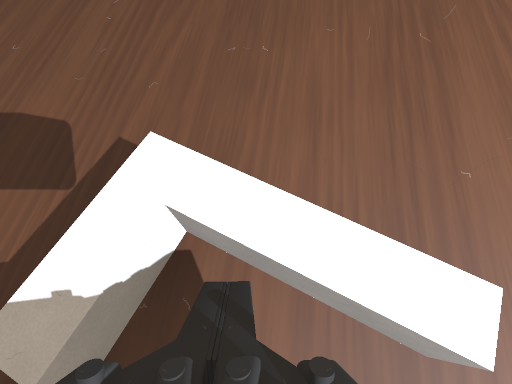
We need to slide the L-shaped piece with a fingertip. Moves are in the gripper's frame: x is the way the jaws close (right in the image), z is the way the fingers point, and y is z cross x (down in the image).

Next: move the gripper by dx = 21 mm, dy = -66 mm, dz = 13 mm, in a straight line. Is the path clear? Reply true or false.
false
